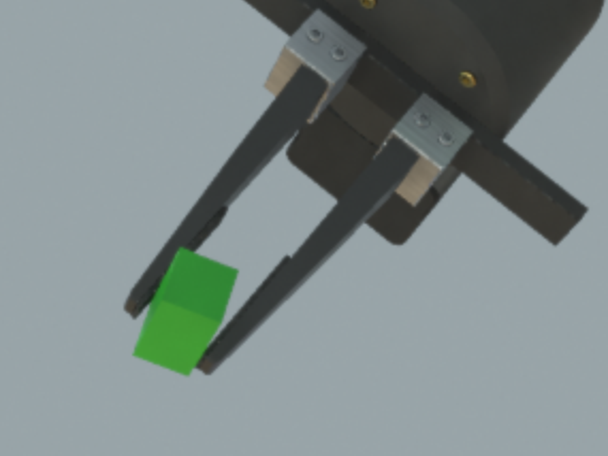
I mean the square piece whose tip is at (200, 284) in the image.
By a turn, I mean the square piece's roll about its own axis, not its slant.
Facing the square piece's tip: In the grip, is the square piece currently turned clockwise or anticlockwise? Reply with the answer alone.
Anticlockwise
